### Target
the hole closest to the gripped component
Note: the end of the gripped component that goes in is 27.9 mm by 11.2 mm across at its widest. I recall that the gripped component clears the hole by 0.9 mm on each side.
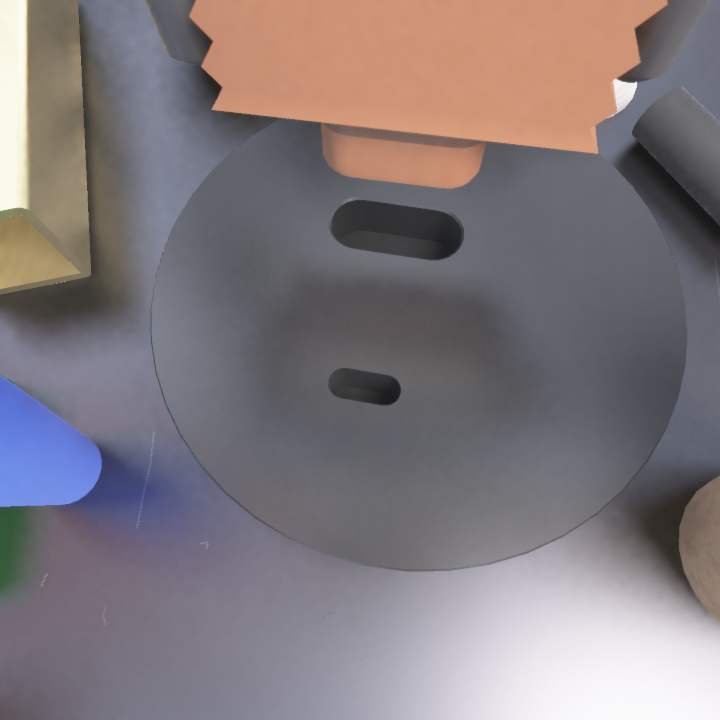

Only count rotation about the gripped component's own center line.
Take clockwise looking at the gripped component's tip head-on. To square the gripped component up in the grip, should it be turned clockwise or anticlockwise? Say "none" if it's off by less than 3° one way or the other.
clockwise
